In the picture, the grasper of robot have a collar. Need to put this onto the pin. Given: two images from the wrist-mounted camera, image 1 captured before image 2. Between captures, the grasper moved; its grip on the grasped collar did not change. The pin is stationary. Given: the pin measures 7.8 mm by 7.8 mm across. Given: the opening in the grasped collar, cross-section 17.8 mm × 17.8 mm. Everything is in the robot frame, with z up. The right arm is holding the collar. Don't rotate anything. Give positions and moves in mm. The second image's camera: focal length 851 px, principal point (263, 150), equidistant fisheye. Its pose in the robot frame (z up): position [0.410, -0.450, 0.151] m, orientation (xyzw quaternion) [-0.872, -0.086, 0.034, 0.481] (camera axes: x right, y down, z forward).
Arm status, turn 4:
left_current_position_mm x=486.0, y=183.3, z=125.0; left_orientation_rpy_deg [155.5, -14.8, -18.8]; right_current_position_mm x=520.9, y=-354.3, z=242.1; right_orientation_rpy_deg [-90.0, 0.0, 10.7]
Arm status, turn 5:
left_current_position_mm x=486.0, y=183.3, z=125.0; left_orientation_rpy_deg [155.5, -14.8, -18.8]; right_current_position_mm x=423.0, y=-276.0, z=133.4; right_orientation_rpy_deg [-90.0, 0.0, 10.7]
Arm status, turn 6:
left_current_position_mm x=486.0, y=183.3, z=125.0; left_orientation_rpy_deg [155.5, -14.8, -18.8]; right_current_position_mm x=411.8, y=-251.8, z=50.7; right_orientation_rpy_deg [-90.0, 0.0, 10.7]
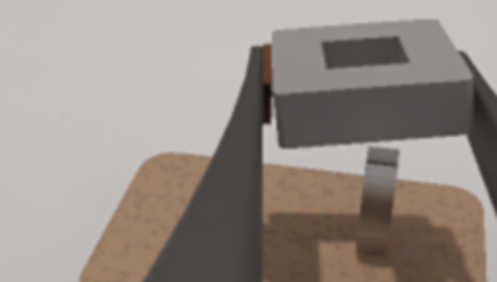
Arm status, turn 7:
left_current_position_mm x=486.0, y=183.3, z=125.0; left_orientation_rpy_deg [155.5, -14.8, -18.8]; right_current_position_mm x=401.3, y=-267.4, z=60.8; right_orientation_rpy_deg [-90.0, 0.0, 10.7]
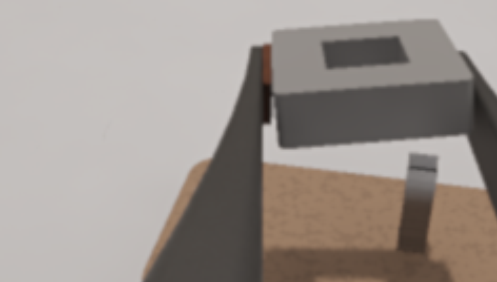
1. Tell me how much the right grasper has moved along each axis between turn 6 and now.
x=-10.5, y=-15.6, z=10.1
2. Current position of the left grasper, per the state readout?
x=486.0, y=183.3, z=125.0
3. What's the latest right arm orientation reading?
[-90.0, 0.0, 10.7]
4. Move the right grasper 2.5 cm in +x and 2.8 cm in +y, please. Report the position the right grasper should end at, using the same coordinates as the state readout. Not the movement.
x=426.3, y=-239.4, z=60.8
